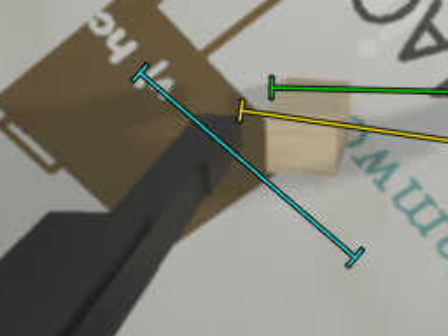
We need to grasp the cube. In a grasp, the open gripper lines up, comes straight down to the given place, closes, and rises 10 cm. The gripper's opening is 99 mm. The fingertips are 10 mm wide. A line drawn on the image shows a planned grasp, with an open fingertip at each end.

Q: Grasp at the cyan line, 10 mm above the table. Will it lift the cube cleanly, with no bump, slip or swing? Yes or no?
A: No
